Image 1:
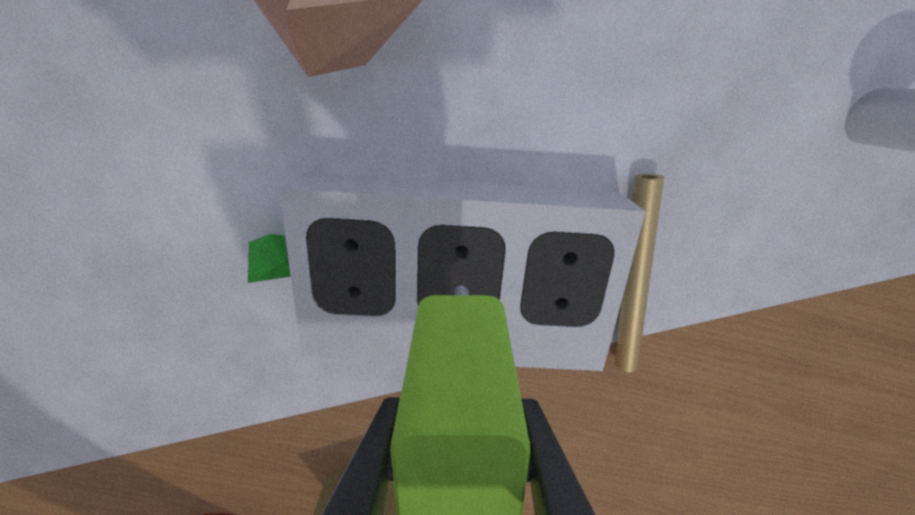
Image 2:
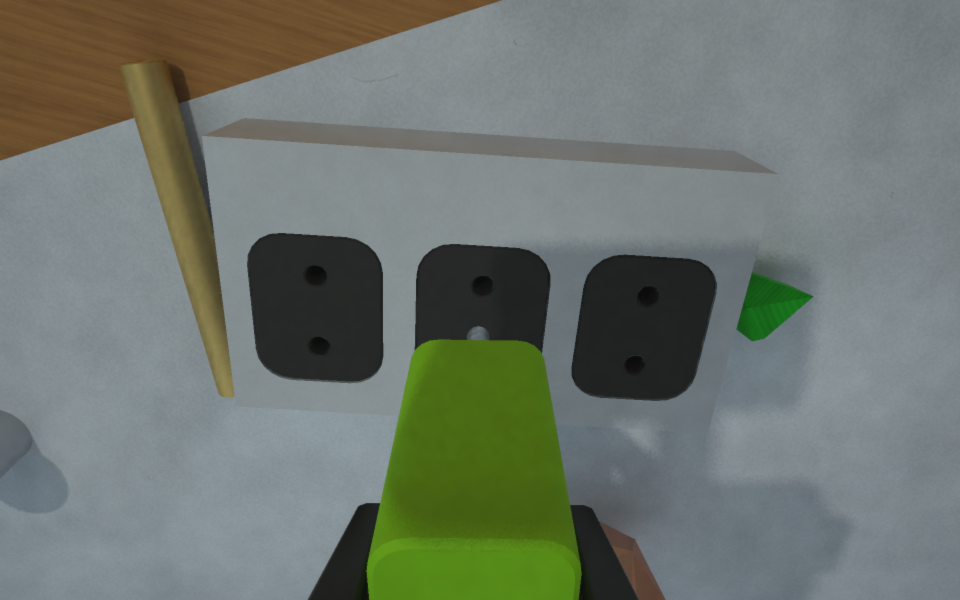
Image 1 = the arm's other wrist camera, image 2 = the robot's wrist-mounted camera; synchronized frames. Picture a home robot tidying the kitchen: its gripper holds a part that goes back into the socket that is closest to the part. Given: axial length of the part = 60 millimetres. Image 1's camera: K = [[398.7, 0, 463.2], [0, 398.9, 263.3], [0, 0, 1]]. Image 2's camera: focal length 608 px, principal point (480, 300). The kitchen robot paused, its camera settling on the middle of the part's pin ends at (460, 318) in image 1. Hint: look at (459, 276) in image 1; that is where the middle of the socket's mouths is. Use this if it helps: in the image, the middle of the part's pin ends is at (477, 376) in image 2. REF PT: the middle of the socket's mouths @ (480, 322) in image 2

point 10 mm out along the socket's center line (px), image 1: (459, 289)
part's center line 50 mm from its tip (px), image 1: (460, 456)
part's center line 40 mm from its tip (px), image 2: (475, 526)
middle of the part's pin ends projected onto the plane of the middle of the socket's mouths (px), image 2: (478, 317)
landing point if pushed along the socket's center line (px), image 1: (461, 279)
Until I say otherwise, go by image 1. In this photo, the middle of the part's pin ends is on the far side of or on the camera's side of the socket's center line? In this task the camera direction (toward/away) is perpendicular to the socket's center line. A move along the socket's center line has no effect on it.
far side
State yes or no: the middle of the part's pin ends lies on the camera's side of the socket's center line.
no
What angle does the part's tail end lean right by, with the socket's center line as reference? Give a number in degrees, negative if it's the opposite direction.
0
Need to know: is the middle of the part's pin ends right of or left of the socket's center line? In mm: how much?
right, 0.4 mm
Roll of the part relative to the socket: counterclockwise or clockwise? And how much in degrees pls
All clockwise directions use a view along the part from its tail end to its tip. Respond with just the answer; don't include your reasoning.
counterclockwise, 3°
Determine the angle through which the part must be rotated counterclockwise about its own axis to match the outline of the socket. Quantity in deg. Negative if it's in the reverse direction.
-3
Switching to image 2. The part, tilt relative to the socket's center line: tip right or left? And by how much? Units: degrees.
0°
